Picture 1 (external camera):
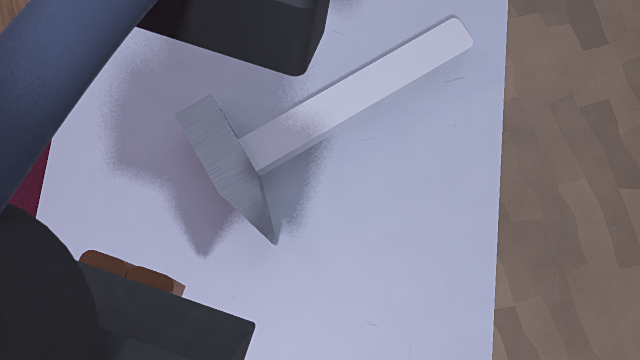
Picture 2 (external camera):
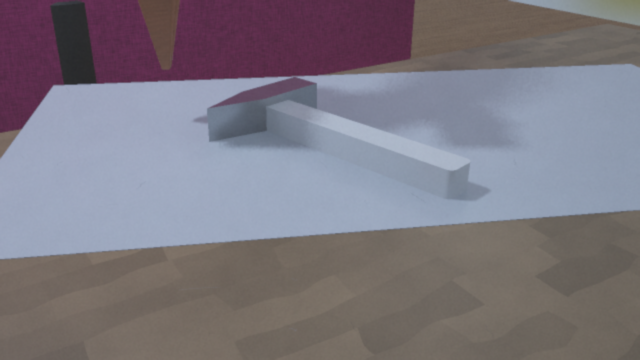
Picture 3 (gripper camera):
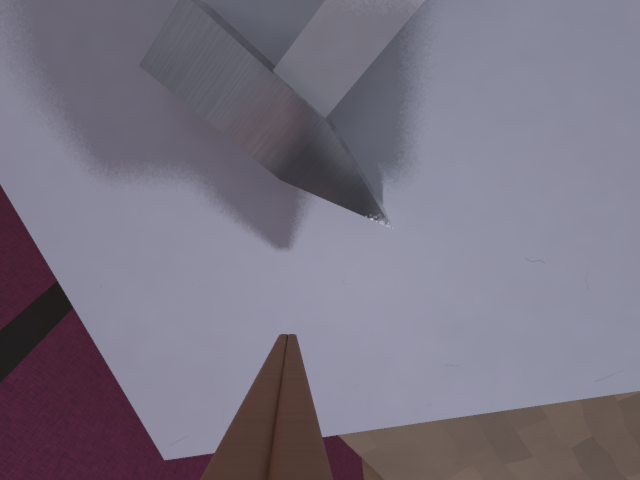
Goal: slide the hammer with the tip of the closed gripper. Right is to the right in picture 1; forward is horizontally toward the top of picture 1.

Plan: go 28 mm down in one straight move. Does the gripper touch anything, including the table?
No
